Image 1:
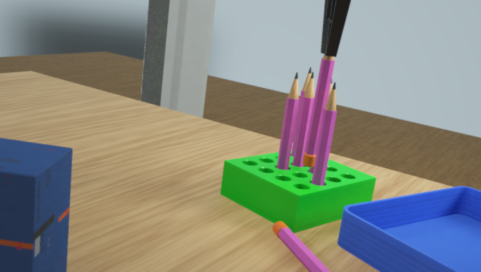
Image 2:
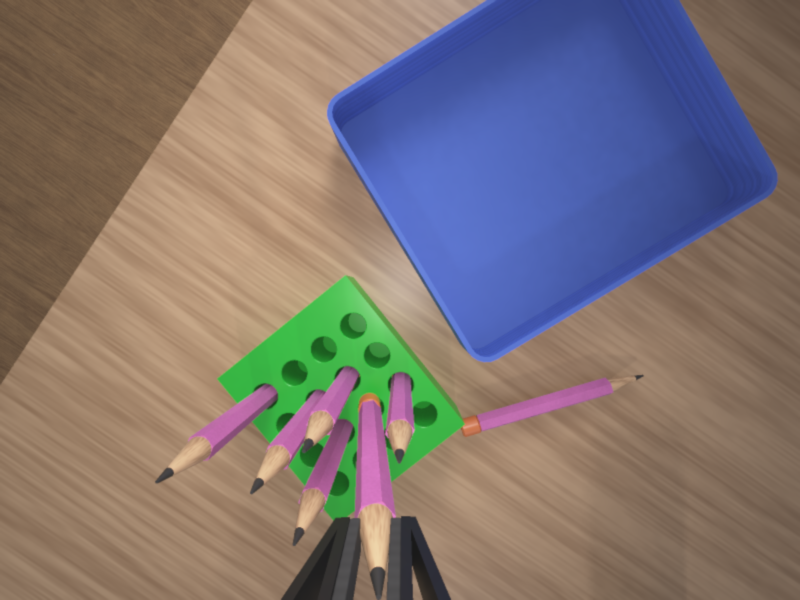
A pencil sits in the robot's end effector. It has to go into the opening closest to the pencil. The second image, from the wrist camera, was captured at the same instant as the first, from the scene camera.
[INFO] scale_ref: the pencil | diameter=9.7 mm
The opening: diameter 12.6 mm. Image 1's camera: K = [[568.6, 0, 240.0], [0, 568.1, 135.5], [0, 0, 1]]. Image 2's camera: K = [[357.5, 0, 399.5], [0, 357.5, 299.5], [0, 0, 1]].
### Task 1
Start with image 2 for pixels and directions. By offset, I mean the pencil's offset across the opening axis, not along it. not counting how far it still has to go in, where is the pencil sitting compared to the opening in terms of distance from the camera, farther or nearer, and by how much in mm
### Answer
nearer, 5.3 mm

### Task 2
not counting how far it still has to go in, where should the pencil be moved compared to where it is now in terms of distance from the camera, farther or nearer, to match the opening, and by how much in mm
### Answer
farther, 5.3 mm

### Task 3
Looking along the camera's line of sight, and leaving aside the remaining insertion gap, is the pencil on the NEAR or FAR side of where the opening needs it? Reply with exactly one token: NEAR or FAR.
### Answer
NEAR

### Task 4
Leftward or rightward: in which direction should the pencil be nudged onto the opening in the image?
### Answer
Rightward

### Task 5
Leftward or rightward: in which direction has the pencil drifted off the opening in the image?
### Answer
Leftward

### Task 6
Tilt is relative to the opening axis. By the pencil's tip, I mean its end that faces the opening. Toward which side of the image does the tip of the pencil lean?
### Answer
Left

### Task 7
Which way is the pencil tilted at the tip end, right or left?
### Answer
Left

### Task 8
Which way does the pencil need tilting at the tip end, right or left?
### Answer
Right
